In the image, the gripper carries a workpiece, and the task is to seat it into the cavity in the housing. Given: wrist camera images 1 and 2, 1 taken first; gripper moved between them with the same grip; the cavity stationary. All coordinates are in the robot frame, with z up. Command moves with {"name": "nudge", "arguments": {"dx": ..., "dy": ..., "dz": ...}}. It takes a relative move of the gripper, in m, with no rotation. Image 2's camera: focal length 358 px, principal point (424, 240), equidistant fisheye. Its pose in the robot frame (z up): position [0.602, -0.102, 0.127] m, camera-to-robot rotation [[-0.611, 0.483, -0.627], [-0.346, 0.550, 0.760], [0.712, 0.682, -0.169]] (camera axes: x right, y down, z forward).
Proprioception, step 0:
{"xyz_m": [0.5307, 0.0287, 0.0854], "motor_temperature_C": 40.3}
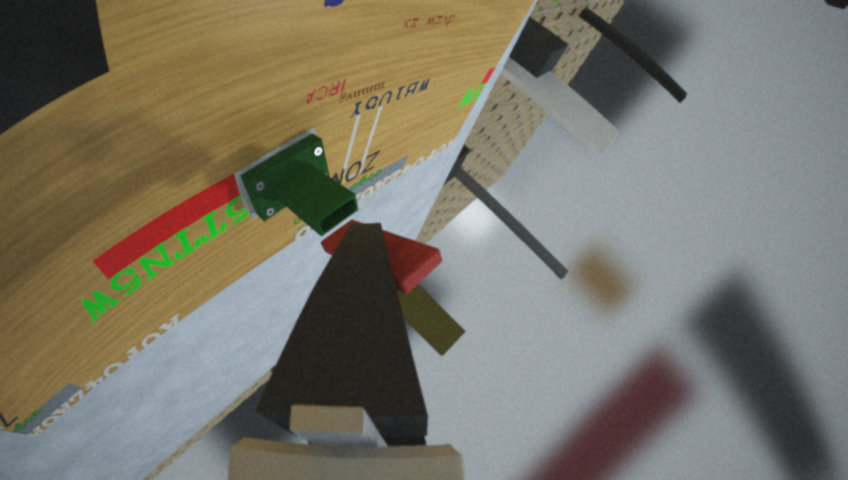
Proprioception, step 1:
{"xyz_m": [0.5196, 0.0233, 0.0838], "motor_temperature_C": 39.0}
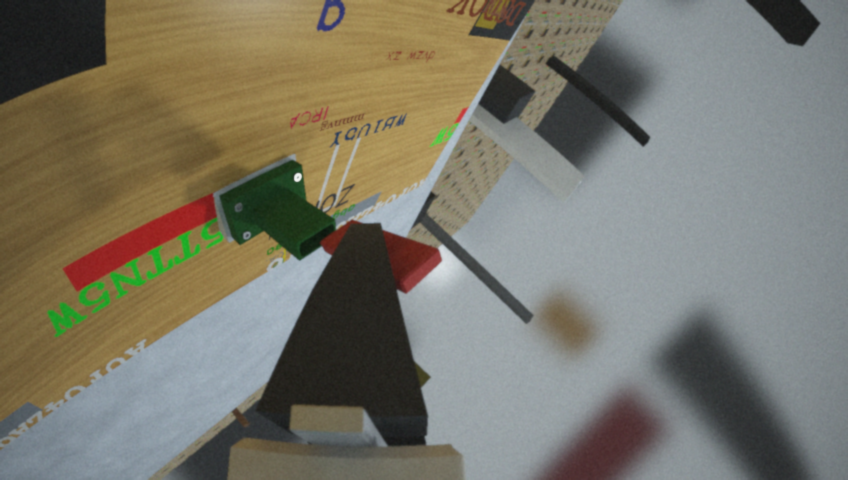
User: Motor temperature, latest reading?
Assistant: 39.0 C

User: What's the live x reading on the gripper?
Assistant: 0.5196

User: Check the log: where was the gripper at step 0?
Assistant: [0.5307, 0.0287, 0.0854]
